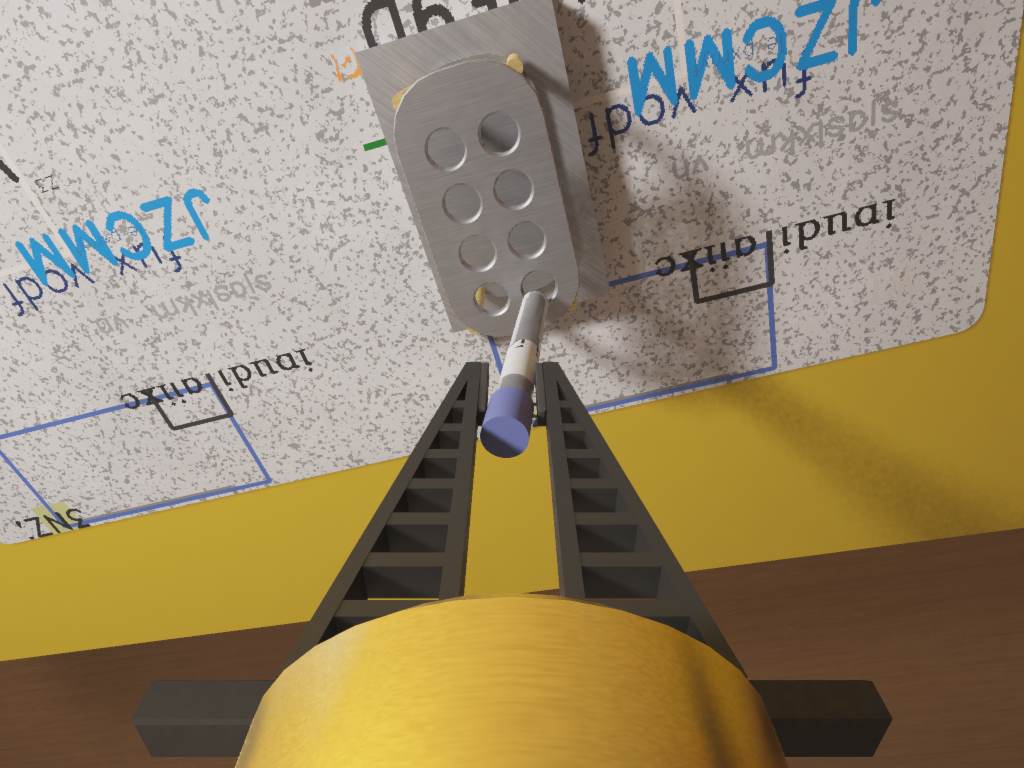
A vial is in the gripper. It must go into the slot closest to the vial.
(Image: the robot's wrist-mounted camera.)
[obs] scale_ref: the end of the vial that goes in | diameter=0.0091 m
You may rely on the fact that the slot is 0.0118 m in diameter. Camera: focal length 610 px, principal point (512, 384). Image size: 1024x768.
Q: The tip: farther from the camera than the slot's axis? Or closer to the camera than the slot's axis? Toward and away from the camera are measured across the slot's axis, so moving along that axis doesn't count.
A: Farther

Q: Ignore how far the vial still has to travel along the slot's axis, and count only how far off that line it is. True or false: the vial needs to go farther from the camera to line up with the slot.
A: False

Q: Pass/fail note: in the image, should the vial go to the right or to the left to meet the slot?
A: To the right

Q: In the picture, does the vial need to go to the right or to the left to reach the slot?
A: It needs to go to the right.

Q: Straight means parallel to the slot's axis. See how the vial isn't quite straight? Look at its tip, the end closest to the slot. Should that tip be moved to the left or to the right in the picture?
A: Left

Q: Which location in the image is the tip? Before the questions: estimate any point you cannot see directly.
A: (535, 302)

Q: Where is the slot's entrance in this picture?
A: (539, 287)

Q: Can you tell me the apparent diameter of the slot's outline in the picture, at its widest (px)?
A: 34

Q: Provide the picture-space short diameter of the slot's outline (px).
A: 32

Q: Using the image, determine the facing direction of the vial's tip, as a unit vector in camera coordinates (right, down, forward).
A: [0.11, -0.46, 0.88]

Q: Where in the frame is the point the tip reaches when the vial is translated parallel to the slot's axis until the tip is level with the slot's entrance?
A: (535, 299)

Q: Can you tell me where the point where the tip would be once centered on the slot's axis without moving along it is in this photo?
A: (539, 290)

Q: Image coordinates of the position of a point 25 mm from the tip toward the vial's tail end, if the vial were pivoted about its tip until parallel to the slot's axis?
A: (538, 333)
